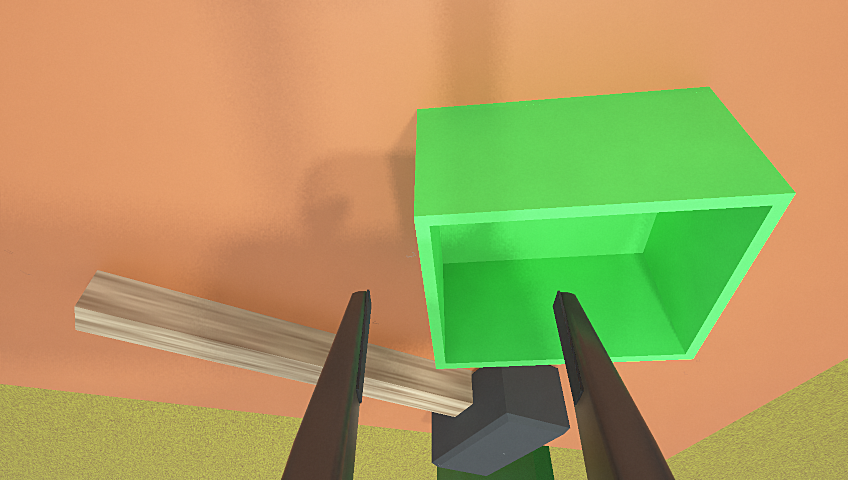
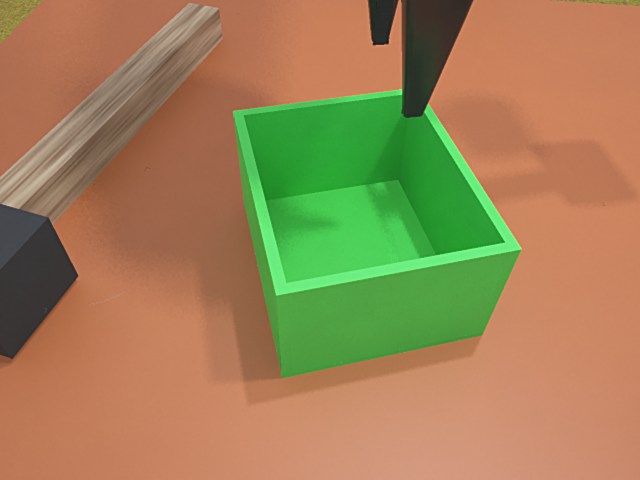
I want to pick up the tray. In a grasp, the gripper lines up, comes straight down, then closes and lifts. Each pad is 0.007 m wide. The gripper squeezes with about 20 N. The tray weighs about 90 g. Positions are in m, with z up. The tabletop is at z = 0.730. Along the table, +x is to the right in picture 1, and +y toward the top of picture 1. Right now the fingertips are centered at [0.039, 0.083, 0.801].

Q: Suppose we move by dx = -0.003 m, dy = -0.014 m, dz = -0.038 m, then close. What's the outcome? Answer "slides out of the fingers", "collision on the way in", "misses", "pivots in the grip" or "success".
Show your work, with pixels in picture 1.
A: Open fingertips: [373, 234] and [517, 234]
Their height above the table: 0.033 m
Way in: clear.
The fingers overlap it by 0.023 m from their tips.
Width at the pads: 0.004 m
Once gripped, the pads press on it head-on.
Weight: about 90 g
Center of mass: [558, 229], 0.049 m horizontally from the middle of where it's gripped
The pads can hold that.
Answer: success

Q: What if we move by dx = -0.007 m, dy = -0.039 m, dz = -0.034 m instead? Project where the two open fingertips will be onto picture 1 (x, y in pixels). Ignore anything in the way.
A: [367, 288] and [500, 288]

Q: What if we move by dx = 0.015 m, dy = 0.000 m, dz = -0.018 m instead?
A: [426, 249] and [594, 250]
